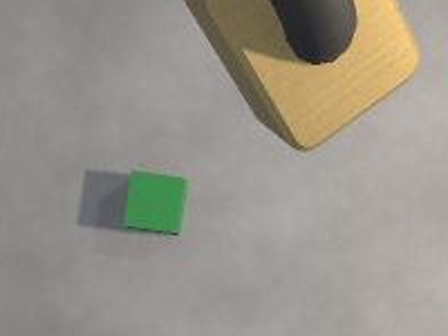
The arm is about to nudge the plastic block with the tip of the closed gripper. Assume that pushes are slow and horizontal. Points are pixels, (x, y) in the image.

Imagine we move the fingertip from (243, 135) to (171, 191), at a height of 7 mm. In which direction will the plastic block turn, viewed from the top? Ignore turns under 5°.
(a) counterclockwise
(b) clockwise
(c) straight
c
